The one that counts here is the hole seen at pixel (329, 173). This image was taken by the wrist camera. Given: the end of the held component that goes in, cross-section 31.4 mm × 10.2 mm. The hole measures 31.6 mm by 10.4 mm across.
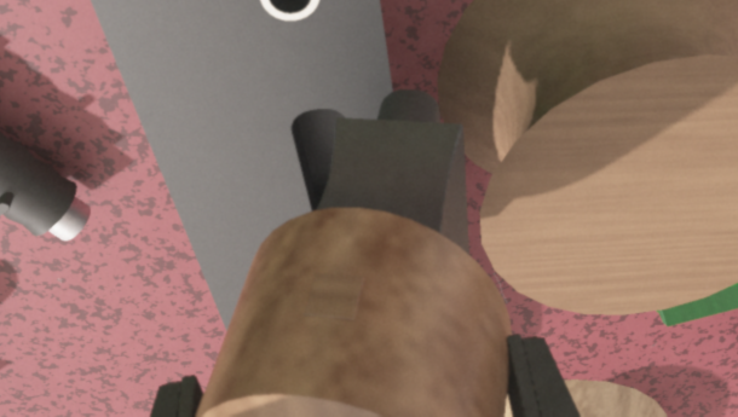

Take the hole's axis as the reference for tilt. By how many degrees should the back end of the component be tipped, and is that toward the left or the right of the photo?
15°, toward the right.

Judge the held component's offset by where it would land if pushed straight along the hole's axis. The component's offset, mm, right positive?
16.3 mm

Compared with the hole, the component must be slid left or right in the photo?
Left

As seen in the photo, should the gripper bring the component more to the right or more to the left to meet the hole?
It should bring it more to the left.

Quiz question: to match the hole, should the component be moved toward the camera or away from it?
Away from it

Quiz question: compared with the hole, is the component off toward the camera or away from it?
Toward it

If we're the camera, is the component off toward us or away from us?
toward us

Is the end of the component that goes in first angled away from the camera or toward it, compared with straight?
toward
